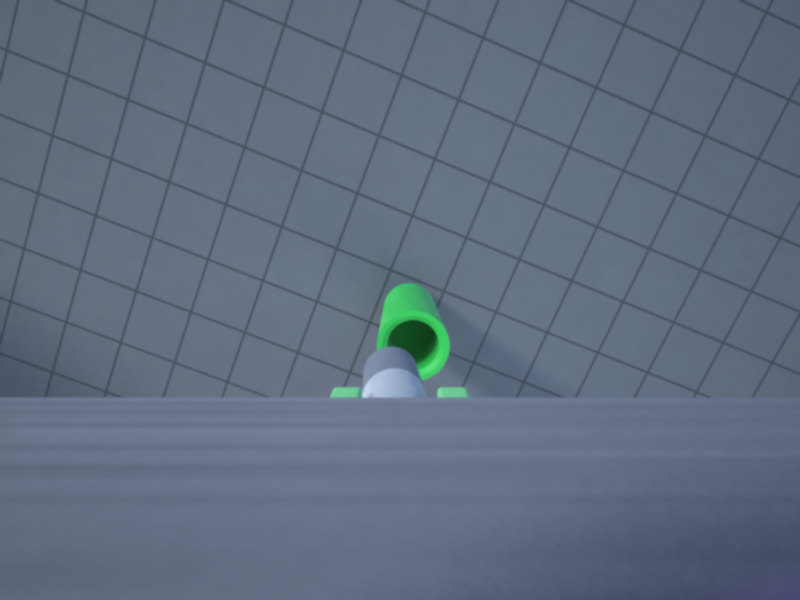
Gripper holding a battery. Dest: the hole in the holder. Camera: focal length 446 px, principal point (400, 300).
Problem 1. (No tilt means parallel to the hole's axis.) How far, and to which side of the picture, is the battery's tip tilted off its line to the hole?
4° to the left
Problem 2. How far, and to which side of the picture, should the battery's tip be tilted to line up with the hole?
4° to the right
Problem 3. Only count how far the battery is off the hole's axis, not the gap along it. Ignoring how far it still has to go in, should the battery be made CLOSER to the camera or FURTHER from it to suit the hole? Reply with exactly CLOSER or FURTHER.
CLOSER
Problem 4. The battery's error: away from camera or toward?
Away from the camera.
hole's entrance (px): (413, 346)
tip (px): (390, 372)
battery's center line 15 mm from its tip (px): (393, 393)
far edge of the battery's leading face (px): (391, 397)
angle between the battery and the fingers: 4°
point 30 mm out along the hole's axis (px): (417, 383)
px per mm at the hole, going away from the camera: 3.3
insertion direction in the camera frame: [0.00, -0.17, 0.98]
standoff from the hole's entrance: 12 mm
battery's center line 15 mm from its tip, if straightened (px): (389, 394)
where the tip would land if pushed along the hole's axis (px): (391, 358)
